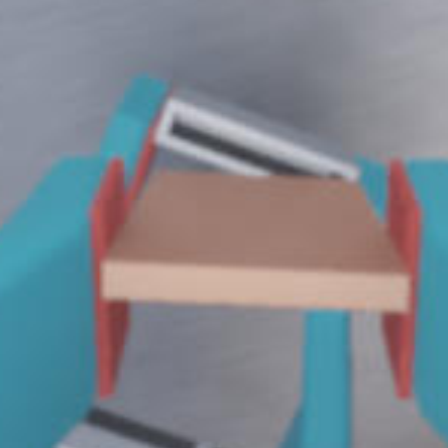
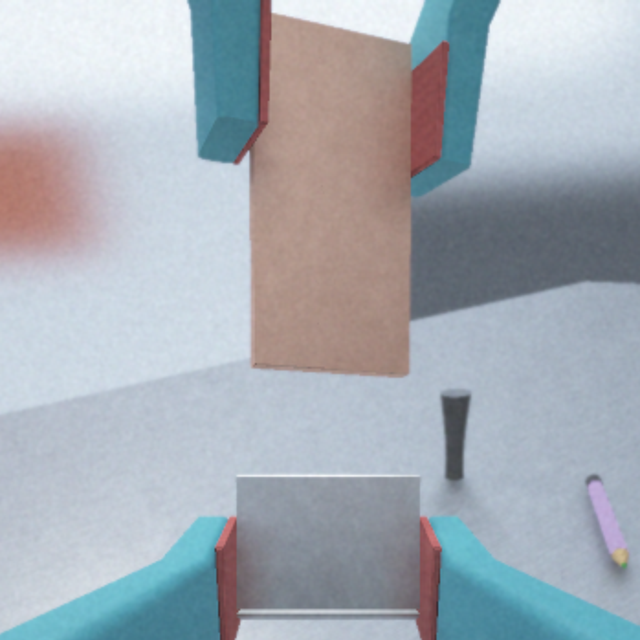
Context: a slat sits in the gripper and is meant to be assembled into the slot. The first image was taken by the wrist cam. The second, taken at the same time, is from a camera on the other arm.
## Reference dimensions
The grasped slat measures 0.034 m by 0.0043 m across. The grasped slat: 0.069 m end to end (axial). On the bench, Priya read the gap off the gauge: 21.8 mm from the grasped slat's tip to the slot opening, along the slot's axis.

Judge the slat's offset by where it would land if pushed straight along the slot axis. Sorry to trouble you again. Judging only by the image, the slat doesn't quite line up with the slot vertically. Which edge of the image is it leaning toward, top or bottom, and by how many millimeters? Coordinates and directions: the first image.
Bottom, 3 mm

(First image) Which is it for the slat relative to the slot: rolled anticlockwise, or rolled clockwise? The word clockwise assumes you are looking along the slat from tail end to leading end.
anticlockwise

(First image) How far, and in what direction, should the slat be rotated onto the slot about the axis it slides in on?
18 degrees clockwise

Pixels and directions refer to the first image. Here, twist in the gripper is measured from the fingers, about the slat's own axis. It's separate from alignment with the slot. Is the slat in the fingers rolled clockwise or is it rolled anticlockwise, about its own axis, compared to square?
clockwise

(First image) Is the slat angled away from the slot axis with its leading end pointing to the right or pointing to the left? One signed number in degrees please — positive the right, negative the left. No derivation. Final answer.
0

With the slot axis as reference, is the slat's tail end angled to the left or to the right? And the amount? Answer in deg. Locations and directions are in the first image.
0°
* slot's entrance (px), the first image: (257, 155)
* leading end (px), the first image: (256, 187)
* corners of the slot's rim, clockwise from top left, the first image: (175, 111), (347, 175), (338, 199), (166, 135)
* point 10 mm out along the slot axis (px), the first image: (257, 163)
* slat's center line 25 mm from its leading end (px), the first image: (256, 214)
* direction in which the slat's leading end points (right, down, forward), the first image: [-0.01, -0.20, 0.98]
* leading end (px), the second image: (331, 371)
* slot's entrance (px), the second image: (328, 475)
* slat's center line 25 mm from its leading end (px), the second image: (331, 251)
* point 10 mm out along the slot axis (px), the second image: (328, 429)
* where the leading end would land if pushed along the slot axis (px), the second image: (331, 475)
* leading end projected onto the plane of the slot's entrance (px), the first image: (256, 168)
